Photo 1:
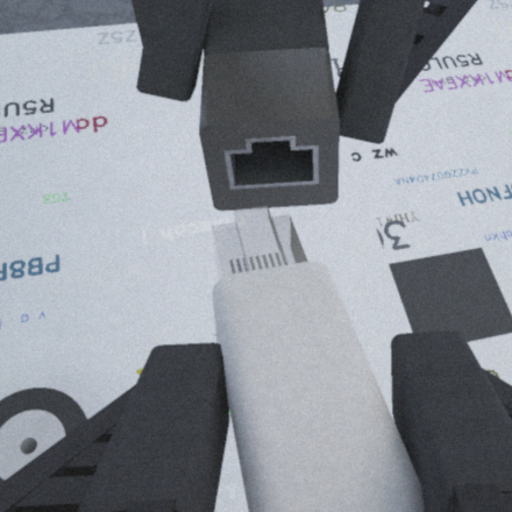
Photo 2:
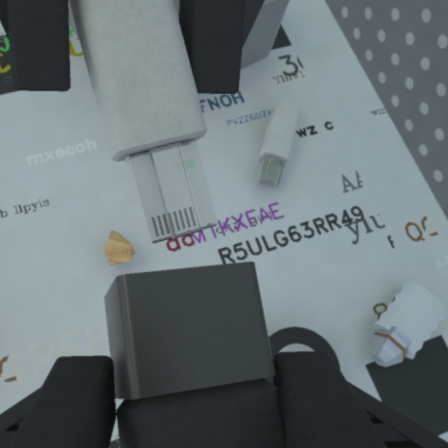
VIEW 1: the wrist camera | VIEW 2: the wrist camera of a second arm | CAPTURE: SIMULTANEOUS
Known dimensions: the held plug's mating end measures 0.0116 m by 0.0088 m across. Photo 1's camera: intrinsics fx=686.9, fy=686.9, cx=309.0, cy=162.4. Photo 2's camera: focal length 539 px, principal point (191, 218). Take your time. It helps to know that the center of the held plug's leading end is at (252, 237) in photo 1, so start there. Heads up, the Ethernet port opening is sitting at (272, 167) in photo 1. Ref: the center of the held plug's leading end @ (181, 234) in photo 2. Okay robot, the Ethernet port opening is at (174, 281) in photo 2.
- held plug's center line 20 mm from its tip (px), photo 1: (280, 331)

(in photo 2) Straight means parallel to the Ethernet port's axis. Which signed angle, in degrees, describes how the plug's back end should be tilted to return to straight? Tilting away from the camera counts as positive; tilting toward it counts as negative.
+18.4°

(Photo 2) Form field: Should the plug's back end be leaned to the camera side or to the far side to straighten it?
The back end should be leaned 18.4° to the far side.
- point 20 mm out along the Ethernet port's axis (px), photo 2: (157, 162)

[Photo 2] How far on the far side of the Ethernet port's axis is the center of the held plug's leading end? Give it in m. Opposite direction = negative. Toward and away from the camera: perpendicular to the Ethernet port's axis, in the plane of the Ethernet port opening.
0.006
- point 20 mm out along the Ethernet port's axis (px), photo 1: (277, 279)
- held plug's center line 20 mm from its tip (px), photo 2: (151, 120)
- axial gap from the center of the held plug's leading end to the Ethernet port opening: 0.009 m
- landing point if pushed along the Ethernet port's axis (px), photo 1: (251, 191)

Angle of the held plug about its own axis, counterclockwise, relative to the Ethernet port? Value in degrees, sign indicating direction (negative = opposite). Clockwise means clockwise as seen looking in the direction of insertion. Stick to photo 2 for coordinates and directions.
-3.6
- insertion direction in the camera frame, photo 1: [-0.07, -0.74, 0.67]
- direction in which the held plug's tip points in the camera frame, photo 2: [0.25, 0.97, 0.05]
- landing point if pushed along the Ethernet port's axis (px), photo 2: (189, 285)

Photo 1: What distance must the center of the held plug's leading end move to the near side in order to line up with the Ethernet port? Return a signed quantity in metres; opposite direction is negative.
0.006

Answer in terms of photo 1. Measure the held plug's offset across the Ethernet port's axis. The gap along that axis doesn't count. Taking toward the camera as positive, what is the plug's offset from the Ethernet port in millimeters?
-6 mm
